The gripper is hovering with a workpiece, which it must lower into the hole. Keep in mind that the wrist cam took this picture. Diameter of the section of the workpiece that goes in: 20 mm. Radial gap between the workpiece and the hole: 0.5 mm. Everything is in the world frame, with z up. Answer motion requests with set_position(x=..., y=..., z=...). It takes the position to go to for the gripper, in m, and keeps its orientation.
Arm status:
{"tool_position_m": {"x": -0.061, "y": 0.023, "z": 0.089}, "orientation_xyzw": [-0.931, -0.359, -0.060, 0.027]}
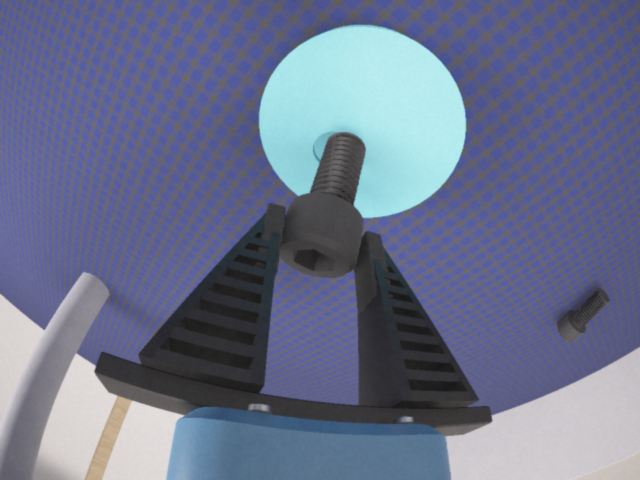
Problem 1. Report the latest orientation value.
[-0.931, -0.359, -0.060, 0.027]
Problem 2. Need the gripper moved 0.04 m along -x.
set_position(x=-0.101, y=0.023, z=0.089)
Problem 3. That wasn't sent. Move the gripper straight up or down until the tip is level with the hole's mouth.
set_position(x=-0.061, y=0.023, z=0.084)
